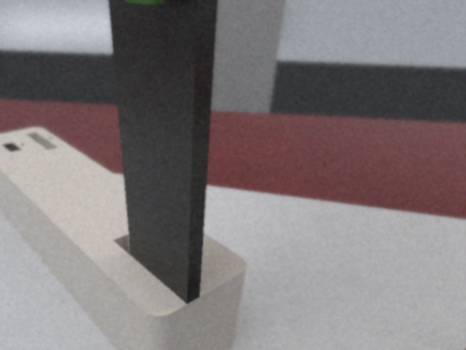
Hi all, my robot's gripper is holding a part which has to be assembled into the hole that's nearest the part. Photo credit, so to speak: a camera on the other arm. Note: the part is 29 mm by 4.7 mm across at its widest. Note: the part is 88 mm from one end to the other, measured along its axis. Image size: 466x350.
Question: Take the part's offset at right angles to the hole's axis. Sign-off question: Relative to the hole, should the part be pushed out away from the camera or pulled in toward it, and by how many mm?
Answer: Out away from the camera, 9.0 mm

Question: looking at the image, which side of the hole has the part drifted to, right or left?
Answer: right

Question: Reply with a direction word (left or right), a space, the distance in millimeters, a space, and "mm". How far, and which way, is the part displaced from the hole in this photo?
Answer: right 5.3 mm

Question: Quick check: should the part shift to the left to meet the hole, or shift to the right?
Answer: It should shift to the left.
